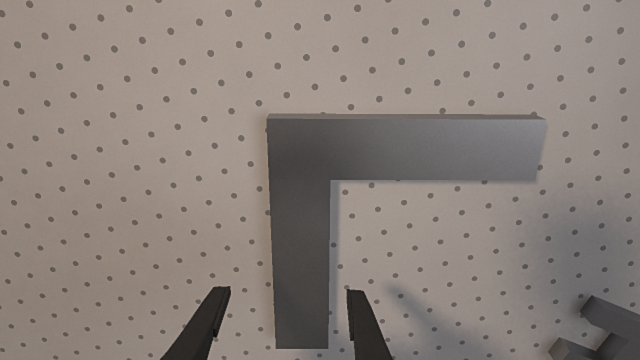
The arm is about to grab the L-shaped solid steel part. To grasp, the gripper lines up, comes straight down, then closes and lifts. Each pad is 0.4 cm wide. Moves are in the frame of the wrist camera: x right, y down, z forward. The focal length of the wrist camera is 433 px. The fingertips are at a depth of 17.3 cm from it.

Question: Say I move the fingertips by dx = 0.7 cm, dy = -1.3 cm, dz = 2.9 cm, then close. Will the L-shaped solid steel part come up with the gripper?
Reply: No

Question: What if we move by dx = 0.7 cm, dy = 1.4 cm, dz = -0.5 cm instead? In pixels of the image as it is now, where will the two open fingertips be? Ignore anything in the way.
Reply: (245, 329) and (363, 332)
